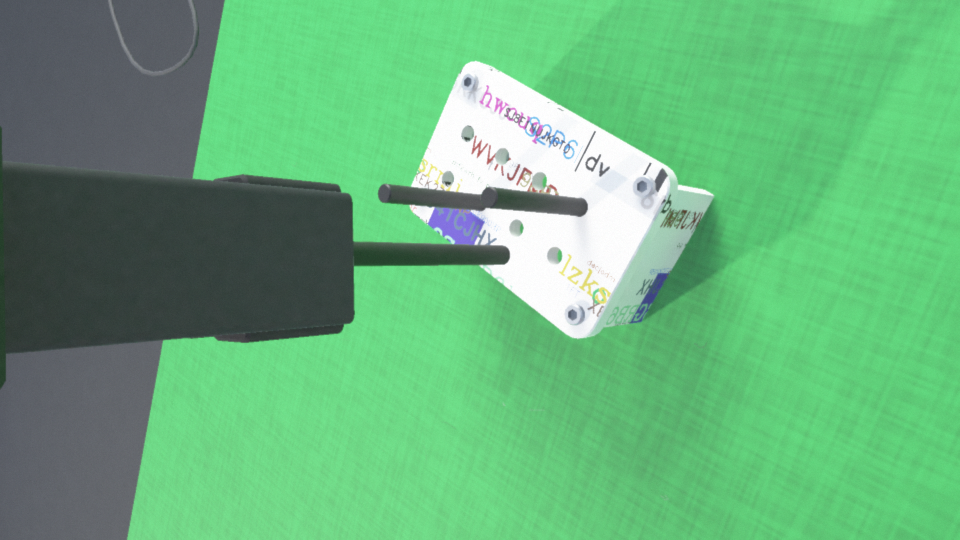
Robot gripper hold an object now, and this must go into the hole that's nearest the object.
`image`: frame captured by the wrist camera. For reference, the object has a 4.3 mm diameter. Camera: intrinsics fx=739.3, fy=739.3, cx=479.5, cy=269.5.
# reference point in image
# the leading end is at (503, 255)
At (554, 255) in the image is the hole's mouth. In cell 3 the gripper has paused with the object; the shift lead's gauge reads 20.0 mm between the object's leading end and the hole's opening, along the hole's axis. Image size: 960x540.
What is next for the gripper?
It's lined up and straight, so guide it straight in.
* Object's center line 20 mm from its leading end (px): (440, 254)
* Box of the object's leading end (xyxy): [495, 245, 511, 265]
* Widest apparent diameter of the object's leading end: 20 px
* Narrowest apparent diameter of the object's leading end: 16 px
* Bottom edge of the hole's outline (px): (554, 265)
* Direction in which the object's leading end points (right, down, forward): [0.63, -0.01, 0.78]
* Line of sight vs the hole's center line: 33 deg
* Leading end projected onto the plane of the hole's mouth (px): (554, 255)
